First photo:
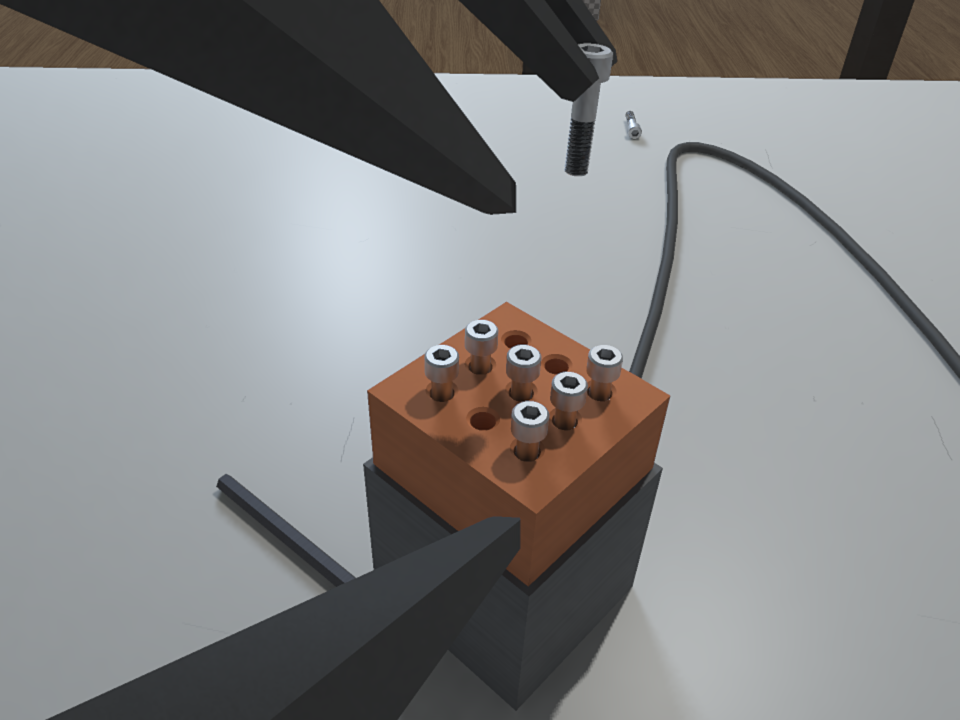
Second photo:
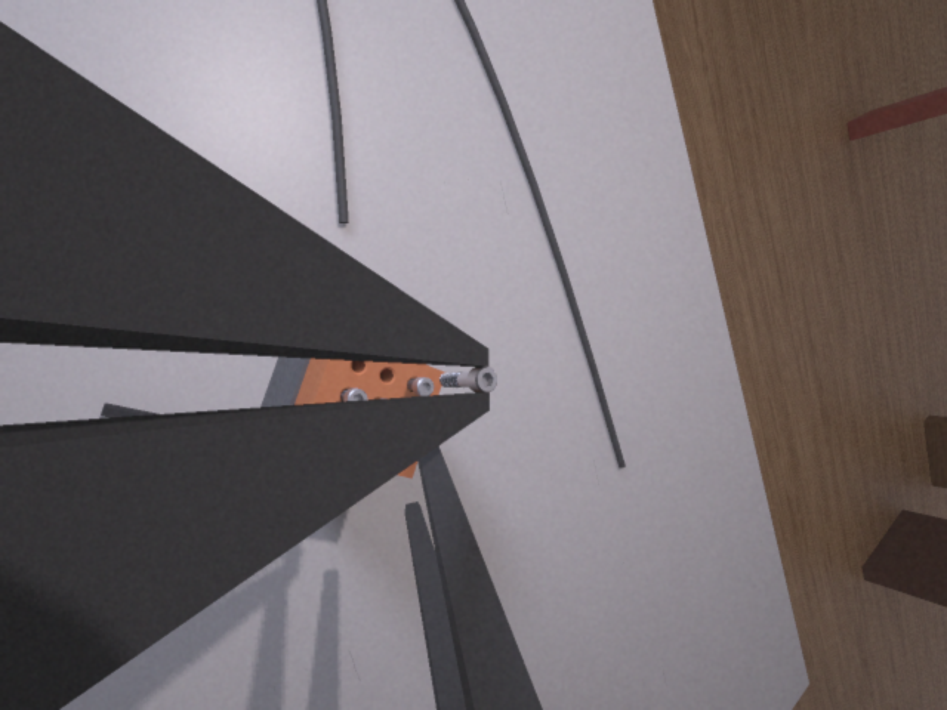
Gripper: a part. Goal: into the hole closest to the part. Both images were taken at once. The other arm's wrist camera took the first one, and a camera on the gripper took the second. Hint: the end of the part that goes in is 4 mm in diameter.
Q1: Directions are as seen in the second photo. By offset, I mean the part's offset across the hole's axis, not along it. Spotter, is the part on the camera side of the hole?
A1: Yes
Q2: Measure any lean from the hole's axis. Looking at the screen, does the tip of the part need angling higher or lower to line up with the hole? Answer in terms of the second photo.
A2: Higher
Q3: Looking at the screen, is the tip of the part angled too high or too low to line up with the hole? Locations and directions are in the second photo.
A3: Too low
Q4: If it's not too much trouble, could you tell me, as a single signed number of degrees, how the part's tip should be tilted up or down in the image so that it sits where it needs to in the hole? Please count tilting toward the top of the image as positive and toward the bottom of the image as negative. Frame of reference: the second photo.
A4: +4°
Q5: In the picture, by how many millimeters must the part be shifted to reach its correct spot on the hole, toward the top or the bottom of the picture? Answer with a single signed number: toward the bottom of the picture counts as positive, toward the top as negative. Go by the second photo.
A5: +1.0 mm
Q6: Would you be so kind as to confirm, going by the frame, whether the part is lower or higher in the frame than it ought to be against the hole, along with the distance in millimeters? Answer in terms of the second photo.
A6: Higher, 1.0 mm
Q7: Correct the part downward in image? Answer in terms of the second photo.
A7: Yes
